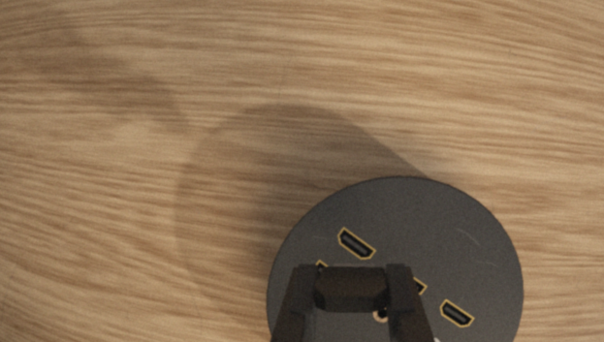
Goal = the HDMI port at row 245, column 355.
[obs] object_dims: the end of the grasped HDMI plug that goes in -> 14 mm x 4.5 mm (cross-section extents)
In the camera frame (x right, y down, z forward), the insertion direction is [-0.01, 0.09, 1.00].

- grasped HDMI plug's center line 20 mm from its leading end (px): (351, 288)
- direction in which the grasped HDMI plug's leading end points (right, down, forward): [0.04, -0.01, 1.00]

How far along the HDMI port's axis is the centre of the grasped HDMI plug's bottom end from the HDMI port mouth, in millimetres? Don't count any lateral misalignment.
Unclear when looking along the axis: about 10 to 27 mm. A look from the side would settle it.
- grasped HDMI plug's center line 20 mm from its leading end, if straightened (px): (354, 282)

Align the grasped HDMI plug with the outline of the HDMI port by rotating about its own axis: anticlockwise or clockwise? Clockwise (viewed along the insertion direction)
clockwise

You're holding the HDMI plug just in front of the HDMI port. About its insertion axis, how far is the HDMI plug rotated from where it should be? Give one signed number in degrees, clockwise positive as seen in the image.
-36.5°

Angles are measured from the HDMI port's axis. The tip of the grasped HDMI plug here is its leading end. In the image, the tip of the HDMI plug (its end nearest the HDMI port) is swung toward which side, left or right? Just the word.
right

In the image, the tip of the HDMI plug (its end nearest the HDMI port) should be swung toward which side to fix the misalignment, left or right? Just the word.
left

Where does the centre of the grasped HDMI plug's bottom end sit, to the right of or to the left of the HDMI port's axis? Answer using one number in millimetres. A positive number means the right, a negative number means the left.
0

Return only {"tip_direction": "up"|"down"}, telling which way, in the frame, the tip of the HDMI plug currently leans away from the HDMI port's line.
{"tip_direction": "up"}

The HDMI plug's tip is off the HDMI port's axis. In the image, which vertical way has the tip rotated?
Up

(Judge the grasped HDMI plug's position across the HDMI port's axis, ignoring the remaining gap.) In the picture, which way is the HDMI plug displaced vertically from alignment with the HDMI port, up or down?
Down

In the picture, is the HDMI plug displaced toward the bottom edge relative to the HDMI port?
Yes
